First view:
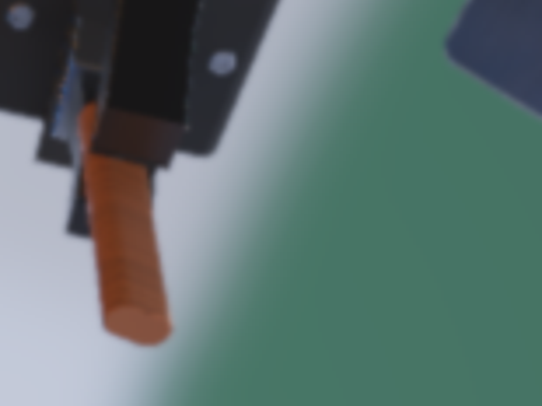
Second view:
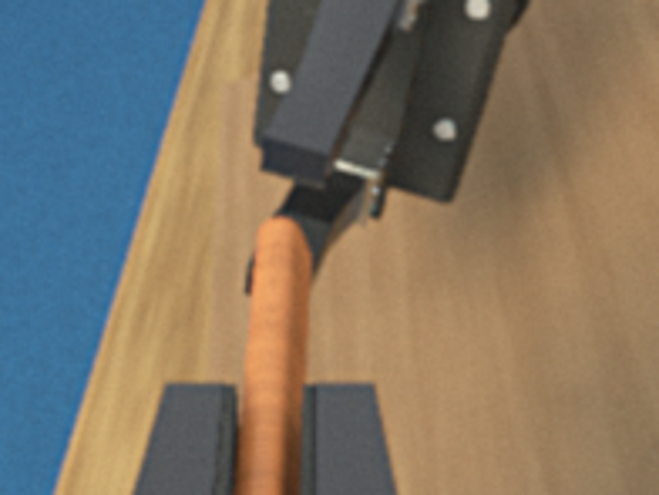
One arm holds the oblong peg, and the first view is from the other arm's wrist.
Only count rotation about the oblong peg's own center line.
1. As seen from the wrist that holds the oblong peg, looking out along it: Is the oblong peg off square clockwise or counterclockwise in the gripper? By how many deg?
Counterclockwise, 17 deg

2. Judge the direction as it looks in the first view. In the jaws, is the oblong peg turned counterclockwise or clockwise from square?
Clockwise

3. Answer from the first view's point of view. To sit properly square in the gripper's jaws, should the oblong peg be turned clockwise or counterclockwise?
Counterclockwise

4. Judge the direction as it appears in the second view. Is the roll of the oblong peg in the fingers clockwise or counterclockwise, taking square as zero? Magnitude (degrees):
Counterclockwise, 17 deg
